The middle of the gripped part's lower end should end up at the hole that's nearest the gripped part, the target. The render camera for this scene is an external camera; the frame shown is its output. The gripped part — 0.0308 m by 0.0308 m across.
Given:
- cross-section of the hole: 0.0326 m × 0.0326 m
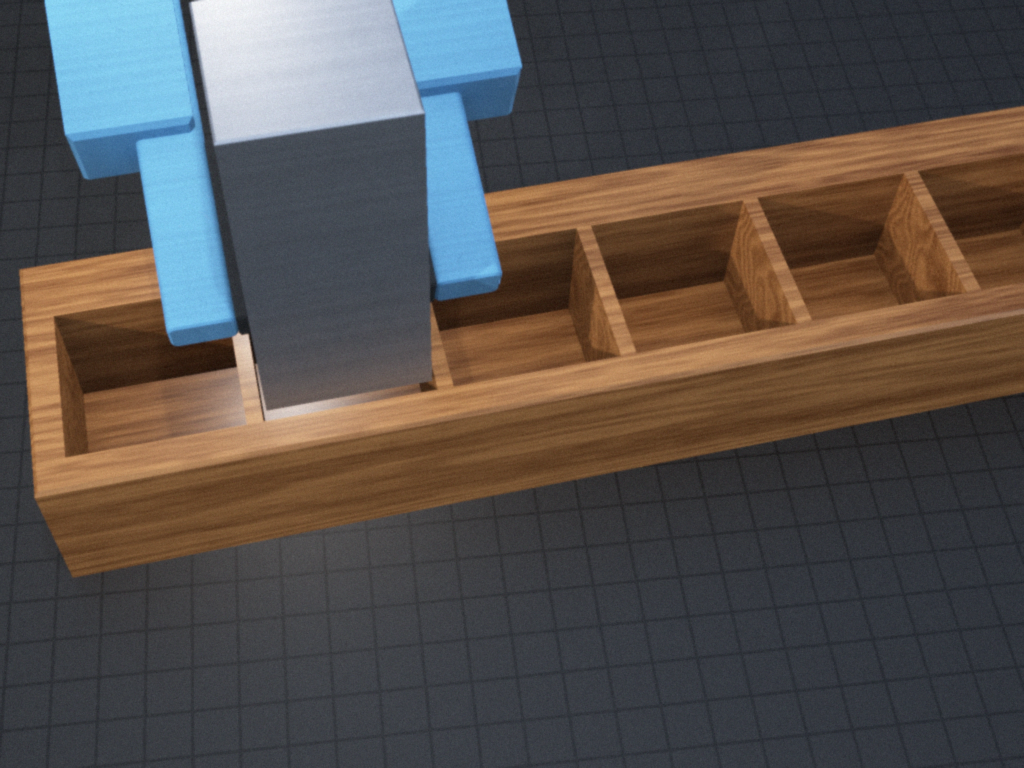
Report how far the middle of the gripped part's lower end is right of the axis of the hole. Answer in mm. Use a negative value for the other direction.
0.0

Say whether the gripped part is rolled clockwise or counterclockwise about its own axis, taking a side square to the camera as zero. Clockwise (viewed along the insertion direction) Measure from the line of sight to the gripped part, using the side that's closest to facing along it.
counterclockwise
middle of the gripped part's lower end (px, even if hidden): (335,331)
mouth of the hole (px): (336,335)
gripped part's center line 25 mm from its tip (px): (325,246)
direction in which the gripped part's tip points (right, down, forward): [-0.02, 0.57, 0.82]
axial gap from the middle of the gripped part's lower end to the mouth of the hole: 1.5 mm
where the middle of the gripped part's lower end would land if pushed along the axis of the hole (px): (336,335)
